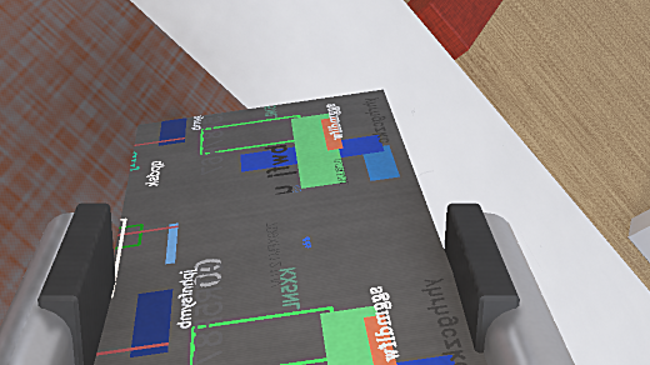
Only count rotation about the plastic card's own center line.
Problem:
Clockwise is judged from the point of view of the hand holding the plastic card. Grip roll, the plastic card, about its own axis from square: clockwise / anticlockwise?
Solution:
anticlockwise

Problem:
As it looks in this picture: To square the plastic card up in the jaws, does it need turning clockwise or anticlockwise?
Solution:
clockwise

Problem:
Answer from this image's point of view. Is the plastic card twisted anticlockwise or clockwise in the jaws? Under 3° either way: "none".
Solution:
anticlockwise

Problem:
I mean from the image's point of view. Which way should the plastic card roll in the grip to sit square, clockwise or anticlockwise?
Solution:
clockwise
